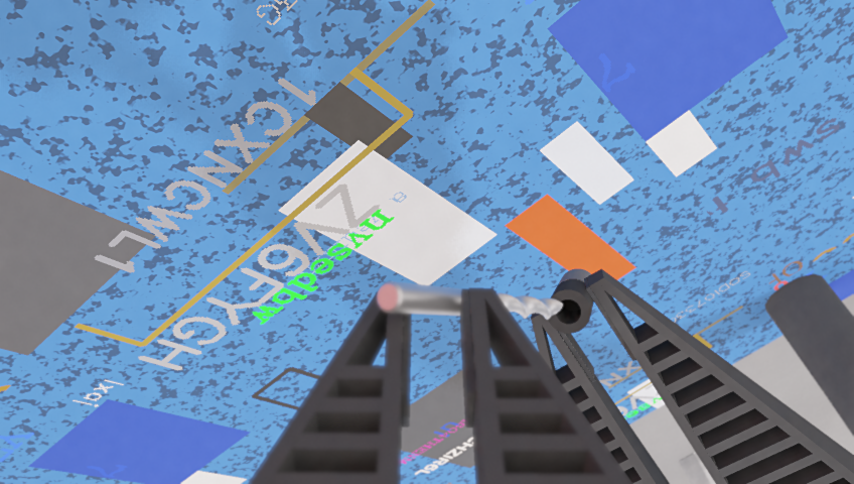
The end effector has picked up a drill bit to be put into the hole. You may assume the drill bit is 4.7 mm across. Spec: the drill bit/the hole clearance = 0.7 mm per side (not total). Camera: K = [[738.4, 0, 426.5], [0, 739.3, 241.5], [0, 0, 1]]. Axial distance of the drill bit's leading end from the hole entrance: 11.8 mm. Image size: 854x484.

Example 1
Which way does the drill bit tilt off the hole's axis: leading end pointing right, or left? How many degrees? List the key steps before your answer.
Leading end at (553, 309)
50 mm back along its center line: (438, 300)
If it were straight, that would be at (524, 367)
The difference has a component of 90.3 px left
At about 6.04 px/mm, that's 90.3 / 6.04 = 15.0 mm
Its tail end leans asin(15.0 / 50) = 17° that way, so its leading end points right
Final answer: Right, 17°

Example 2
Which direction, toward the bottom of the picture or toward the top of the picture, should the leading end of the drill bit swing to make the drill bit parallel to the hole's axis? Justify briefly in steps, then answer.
Leading end at (553, 309)
50 mm back along its center line: (438, 300)
If it were straight, that would be at (524, 367)
The difference has a component of 57.5 px toward the top of the picture
At about 6.02 px/mm, that's 57.5 / 6.02 = 9.6 mm
Its tail end leans asin(9.6 / 50) = 11° that way, so its leading end points toward the bottom of the picture
Final answer: Up

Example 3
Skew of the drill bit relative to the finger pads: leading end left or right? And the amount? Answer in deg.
Right, 33°

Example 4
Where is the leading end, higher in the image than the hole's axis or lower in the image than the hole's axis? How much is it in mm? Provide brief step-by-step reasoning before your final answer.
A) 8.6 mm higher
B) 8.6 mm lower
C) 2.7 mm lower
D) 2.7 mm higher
Leading end at (553, 309), hole at (568, 311)
Gap along the axis ≈ 11.8 mm
Pushed straight in, it lands at (558, 300)
Its miss has a component of 11.2 px toward the top of the picture
Scale that way ≈ 4.12 px/mm
Offset = 11.2 / 4.12 = 2.7 mm
Final answer: D

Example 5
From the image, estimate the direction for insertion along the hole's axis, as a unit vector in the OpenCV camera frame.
[0.26, -0.10, 0.96]

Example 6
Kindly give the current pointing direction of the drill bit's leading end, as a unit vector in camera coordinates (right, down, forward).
[0.53, 0.11, 0.84]
